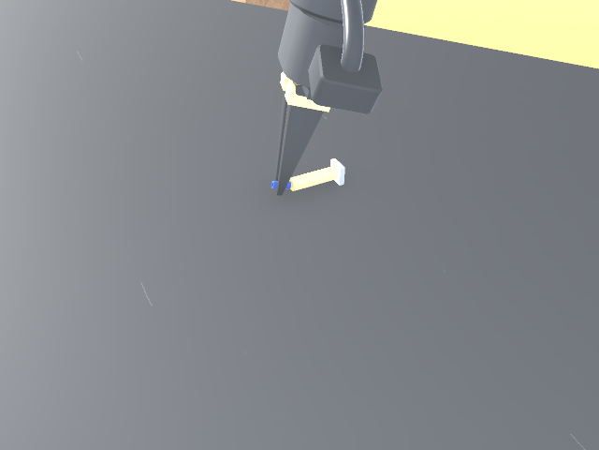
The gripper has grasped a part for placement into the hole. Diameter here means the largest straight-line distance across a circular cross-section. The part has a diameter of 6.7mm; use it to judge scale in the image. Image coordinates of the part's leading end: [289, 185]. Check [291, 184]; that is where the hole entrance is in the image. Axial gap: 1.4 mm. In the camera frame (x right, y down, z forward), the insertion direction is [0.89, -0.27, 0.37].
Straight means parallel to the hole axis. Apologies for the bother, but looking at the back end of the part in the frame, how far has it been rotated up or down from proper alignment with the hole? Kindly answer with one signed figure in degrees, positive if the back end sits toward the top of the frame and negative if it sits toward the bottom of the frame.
+15°
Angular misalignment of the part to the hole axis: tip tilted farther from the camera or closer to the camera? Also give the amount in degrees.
Hard to tell from this view: somewhere between 22° closer and 12° farther. A closer look or another angle would help.
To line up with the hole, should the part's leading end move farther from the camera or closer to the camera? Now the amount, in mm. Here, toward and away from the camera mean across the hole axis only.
Can't tell exactly from this view: somewhere between 3.0 mm closer and 7.0 mm farther. I'd look again from closer, or from another side.
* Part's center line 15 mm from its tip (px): [273, 184]
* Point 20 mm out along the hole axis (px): [270, 190]
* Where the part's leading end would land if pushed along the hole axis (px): [291, 184]
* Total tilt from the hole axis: 15°
